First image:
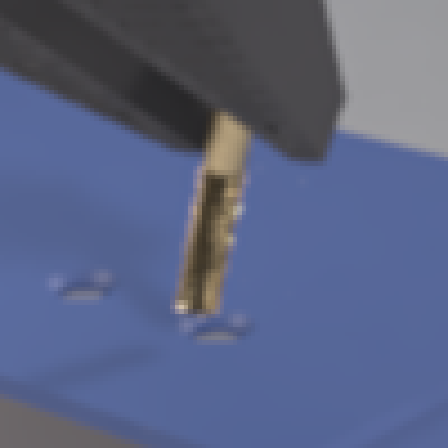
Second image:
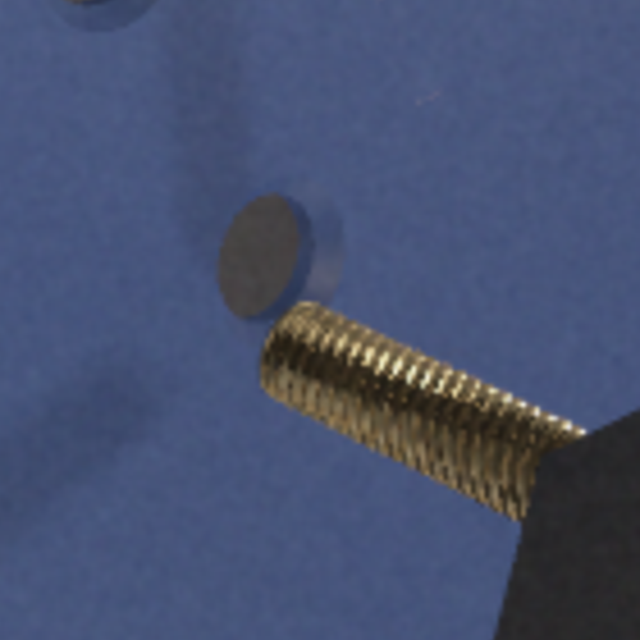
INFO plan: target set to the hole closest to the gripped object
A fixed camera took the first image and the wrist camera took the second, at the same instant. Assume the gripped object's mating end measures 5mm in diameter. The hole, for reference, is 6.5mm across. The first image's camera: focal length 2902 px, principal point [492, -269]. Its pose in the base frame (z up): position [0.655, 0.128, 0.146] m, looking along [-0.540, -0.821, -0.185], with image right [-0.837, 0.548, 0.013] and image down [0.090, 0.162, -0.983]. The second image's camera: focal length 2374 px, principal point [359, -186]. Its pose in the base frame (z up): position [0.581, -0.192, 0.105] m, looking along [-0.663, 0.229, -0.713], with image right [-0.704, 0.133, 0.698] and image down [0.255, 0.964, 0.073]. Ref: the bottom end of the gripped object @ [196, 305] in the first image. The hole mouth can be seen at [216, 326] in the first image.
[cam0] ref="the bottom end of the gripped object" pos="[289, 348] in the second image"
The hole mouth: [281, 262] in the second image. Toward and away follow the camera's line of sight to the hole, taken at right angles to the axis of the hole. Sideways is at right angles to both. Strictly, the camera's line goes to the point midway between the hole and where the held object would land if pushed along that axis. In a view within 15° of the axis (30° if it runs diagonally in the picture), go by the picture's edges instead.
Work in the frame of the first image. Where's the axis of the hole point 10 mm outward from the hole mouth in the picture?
[215, 241]
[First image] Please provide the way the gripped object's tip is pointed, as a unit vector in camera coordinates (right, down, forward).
[-0.20, 0.94, 0.29]
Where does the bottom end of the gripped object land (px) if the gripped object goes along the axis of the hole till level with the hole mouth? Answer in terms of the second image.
[235, 329]
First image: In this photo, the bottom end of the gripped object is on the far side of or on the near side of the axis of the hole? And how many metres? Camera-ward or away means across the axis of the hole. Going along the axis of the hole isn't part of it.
0.003 m to the near side
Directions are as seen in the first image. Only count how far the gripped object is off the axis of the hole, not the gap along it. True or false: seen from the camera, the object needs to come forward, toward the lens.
False
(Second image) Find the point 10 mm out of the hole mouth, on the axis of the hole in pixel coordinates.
[426, 307]
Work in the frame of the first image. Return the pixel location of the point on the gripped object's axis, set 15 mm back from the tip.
[220, 184]
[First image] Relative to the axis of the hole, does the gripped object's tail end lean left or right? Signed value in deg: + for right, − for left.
10.1
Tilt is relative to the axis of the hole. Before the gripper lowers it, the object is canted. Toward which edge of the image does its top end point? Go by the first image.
Right
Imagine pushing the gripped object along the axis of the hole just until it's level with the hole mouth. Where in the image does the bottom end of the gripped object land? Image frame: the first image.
[197, 338]
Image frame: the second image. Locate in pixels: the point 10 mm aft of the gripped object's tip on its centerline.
[457, 430]
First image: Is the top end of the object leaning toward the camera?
Yes
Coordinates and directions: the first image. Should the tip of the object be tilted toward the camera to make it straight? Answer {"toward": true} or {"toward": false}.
{"toward": true}
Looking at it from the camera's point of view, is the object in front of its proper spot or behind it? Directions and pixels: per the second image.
front
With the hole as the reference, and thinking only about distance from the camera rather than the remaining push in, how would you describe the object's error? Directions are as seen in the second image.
Closer to the camera than the target
